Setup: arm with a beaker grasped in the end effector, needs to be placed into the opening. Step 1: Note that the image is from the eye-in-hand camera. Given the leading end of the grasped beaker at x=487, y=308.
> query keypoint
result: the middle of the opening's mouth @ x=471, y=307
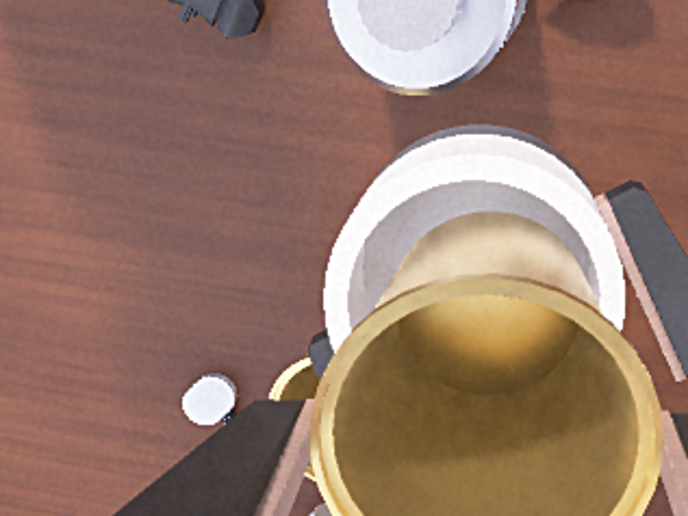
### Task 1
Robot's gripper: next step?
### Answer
It's lined up and straight, so slide it straight in.
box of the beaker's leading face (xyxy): [391, 211, 587, 398]
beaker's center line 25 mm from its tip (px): x=486, y=360
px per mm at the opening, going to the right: 5.9
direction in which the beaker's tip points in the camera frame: [0.11, -0.41, 0.90]
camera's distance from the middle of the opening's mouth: 17.1 cm
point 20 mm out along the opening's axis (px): x=468, y=347
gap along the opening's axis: 2 mm
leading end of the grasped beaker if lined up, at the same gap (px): x=471, y=311
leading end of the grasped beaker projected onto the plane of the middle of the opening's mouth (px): x=488, y=304
